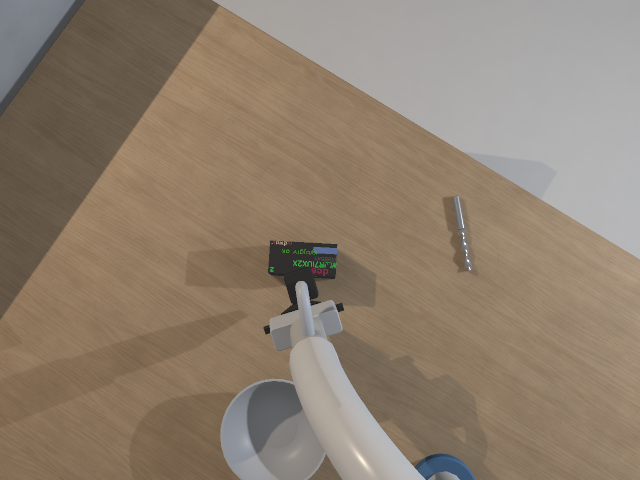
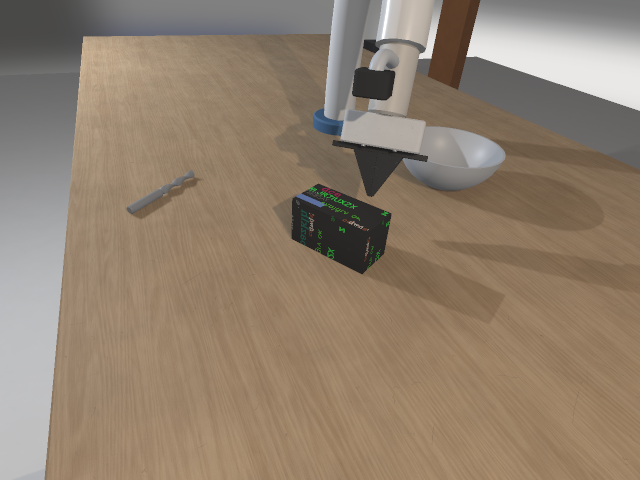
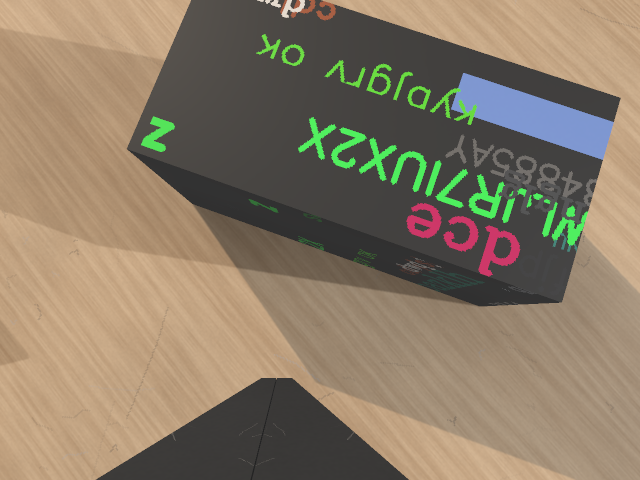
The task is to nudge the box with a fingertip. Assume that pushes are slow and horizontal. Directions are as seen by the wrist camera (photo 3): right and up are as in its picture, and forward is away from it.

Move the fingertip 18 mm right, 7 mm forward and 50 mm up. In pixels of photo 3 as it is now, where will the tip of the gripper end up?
(358, 169)

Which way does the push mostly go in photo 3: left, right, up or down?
up

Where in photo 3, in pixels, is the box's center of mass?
(364, 161)

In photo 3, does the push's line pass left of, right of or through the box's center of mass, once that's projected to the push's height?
Through it

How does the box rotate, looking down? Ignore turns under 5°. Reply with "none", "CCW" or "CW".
none

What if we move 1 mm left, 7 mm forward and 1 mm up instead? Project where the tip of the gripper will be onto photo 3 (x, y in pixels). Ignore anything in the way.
(274, 383)
